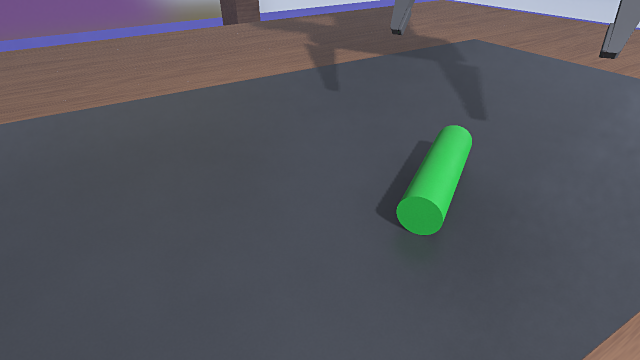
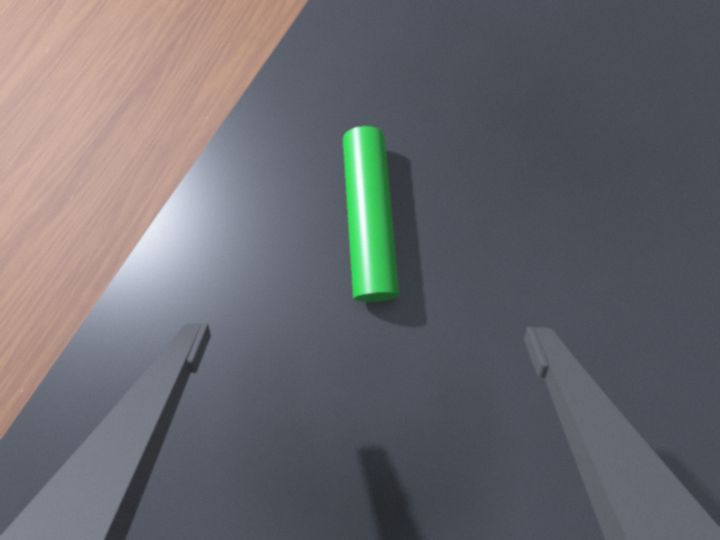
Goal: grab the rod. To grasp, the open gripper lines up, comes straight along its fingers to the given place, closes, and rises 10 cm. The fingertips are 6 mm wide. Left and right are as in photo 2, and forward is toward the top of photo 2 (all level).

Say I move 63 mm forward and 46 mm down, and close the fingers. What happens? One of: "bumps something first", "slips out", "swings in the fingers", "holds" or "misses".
holds
